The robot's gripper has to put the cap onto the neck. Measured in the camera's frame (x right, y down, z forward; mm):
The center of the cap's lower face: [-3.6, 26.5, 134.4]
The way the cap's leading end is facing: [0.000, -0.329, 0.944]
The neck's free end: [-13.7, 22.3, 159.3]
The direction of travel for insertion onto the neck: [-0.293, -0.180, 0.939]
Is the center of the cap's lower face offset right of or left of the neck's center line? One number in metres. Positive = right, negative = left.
0.002
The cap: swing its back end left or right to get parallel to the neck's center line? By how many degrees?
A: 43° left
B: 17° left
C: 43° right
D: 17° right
D
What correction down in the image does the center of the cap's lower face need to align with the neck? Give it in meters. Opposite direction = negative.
0.001
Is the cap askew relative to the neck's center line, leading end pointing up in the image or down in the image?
Up
